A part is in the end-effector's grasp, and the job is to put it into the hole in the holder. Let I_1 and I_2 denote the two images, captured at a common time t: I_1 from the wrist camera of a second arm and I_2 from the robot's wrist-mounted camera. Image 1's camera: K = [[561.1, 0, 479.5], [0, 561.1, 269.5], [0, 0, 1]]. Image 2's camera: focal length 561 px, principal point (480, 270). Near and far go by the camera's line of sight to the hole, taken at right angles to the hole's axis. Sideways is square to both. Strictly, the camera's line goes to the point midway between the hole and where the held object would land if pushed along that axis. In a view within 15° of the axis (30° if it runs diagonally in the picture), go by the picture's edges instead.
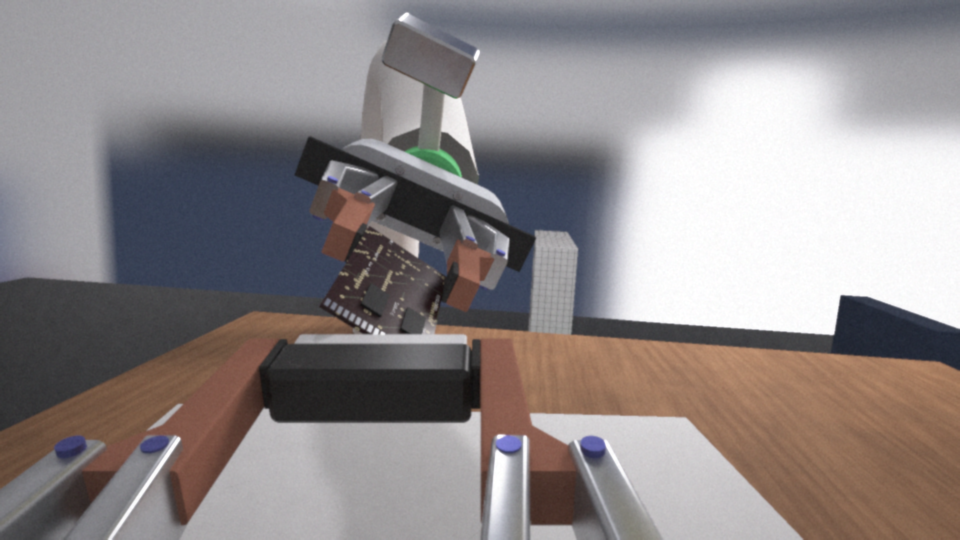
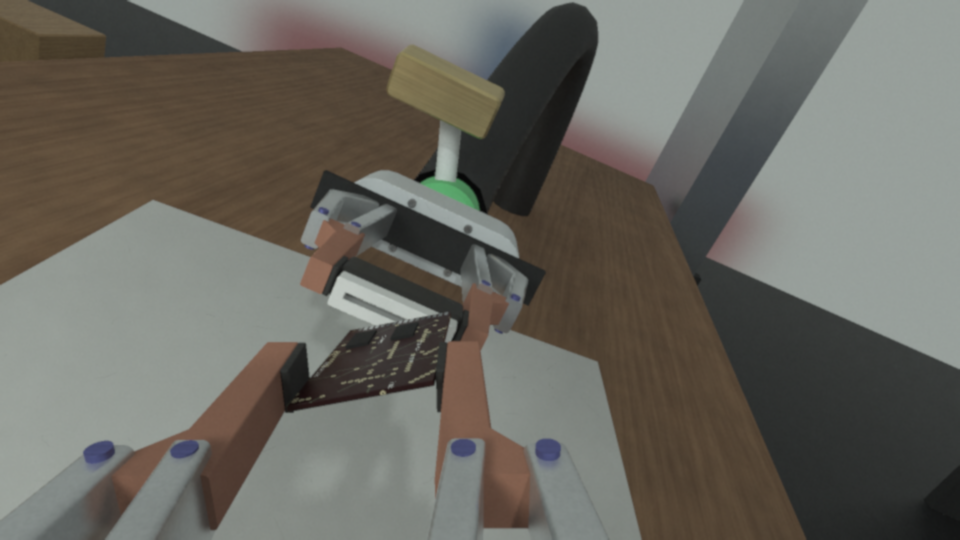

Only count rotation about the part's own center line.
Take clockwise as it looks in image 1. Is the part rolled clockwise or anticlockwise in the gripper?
clockwise

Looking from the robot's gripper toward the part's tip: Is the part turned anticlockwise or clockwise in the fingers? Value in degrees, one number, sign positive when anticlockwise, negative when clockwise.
11

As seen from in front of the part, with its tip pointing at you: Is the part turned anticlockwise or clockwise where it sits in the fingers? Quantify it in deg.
clockwise, 11 degrees
